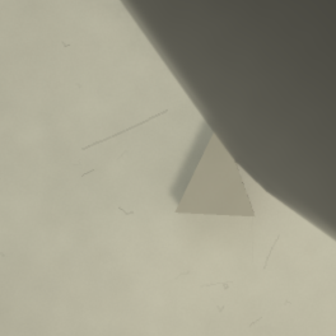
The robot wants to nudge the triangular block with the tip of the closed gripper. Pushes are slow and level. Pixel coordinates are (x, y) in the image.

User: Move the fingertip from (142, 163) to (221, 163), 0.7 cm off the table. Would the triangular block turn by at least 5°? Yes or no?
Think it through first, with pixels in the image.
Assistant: In the image, it goes mostly right.
The center of mass is at (217, 182).
The push's line passes above the center of mass.
Pushing right, above the center of mass, turns it clockwise.
Answer: Yes
